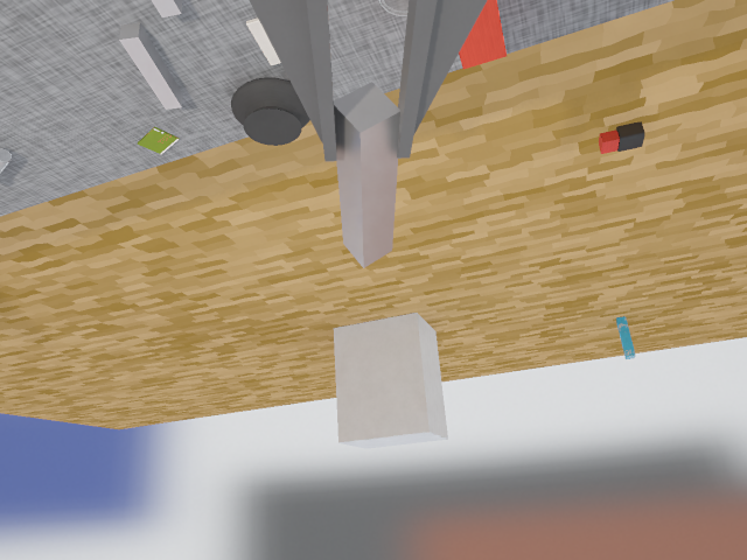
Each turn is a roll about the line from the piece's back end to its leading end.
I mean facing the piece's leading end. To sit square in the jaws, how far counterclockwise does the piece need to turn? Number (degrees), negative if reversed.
31.7
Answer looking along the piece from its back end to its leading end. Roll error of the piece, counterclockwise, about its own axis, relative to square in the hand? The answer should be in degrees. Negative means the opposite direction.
31.7
